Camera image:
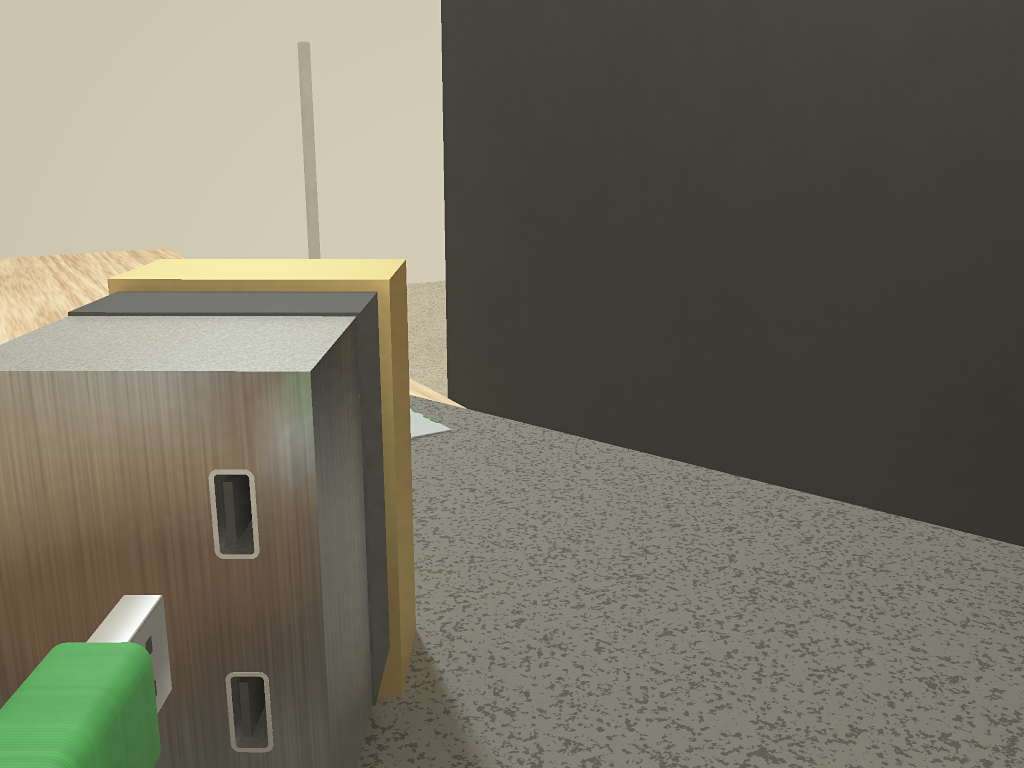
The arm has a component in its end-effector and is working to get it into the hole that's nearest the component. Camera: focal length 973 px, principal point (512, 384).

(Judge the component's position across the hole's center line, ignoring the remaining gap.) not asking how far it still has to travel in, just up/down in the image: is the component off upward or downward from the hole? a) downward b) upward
a

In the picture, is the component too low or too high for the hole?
It's too low in the picture.

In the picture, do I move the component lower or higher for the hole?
Move it higher in the picture.
